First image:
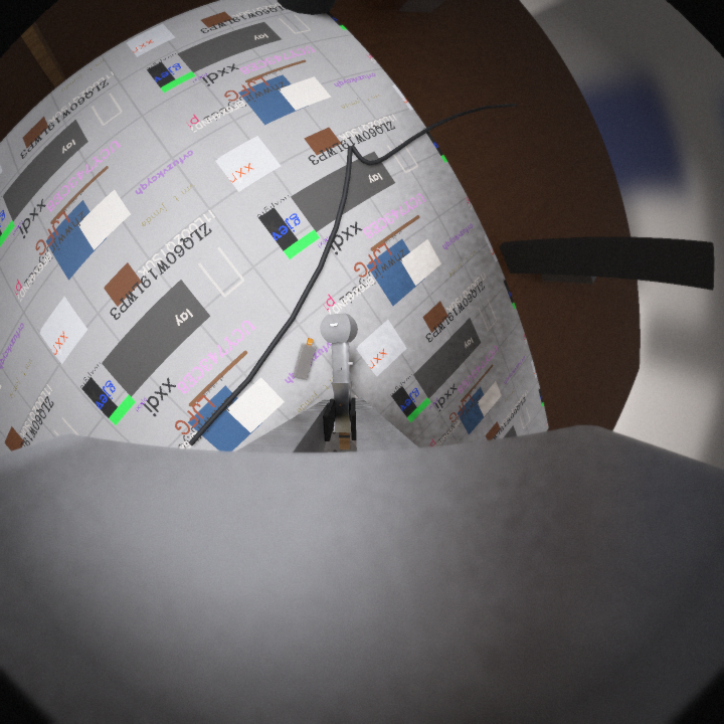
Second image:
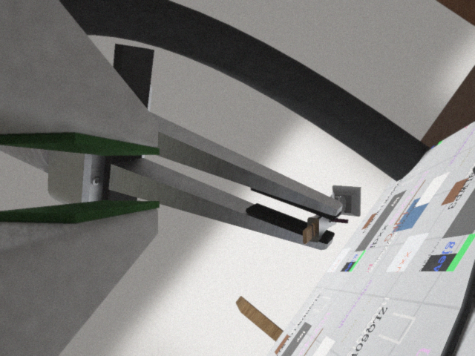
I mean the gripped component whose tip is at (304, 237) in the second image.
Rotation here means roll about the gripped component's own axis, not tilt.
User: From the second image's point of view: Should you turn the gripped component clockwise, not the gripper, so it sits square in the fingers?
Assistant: Yes
